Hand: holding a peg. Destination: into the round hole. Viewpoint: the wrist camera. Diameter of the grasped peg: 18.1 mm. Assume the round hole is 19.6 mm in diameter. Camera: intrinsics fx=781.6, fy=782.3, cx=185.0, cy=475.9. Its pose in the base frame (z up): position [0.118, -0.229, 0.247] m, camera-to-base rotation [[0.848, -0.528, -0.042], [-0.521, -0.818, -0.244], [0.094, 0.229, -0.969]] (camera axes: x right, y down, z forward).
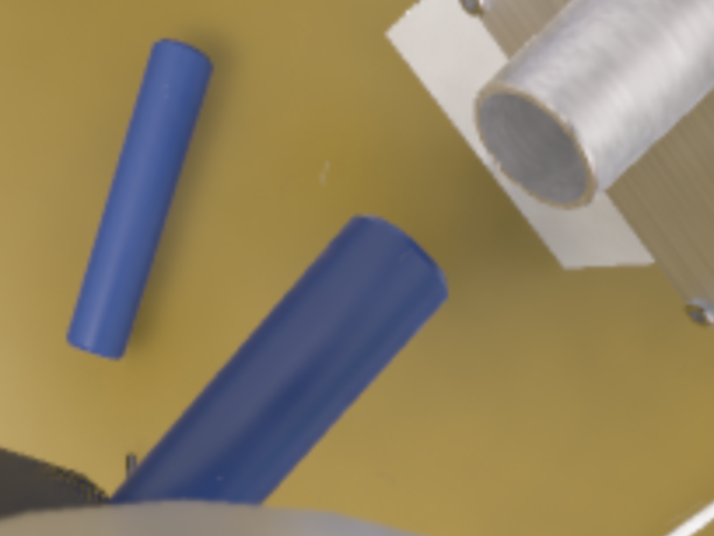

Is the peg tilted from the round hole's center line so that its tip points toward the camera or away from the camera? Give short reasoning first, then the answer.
If it were straight, the peg would be seen about 73° from end-on
It's seen about 76° from end-on
Its rear end leans 76 - 73 = 3° away from the camera, so its tip points toward the camera
So: toward
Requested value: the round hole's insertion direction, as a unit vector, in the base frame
[0.98, 0.21, 0.00]
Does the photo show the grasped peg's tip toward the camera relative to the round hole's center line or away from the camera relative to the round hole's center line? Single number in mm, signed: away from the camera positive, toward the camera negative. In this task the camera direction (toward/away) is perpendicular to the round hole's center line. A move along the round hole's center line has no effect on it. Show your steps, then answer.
Tip at (404, 252), round hole at (530, 150)
Gap along the axis ≈ 23.1 mm
Pushed straight in, it lands at (527, 135)
Its miss has a component of 7.7 px toward the camera
Scale that way ≈ 3.64 px/mm
Offset = 7.7 / 3.64 = 2.1 mm
So: -2.1
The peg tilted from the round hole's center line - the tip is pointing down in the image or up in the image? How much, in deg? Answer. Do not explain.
up, 5 degrees
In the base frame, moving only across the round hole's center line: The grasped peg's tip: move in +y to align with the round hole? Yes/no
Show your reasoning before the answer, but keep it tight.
Move down in the image ≈ 1.9 mm, along [0.20, -0.95, 0.22]
Move away from the camera ≈ 2.1 mm, along [0.05, -0.22, -0.97]
y: 1.9 × -0.95 + 2.1 × -0.22 = -2.3 mm
So: no
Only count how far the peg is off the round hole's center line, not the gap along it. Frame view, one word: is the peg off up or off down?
up
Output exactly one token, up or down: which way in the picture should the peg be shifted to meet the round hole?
down
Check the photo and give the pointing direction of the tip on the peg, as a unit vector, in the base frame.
[0.95, 0.30, 0.02]
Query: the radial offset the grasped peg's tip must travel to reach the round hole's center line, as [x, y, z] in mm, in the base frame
[0.5, -2.3, -1.6]
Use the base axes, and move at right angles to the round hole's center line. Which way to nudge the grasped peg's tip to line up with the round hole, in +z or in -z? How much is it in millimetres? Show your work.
Move down in the image ≈ 1.9 mm, along [0.20, -0.95, 0.22]
Move away from the camera ≈ 2.1 mm, along [0.05, -0.22, -0.97]
z: 1.9 × 0.22 + 2.1 × -0.97 = -1.6 mm
So: -z, 1.6 mm
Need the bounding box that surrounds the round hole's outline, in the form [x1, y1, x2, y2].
[479, 93, 586, 203]
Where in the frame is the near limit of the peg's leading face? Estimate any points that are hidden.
(415, 241)
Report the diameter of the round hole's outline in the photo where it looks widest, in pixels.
137 px
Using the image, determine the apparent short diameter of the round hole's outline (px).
70 px
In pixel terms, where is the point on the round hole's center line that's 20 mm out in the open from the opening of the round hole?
(426, 249)
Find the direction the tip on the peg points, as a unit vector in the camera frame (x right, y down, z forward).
[0.65, -0.74, -0.13]
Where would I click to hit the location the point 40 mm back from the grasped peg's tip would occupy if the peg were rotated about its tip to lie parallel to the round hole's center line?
(203, 444)
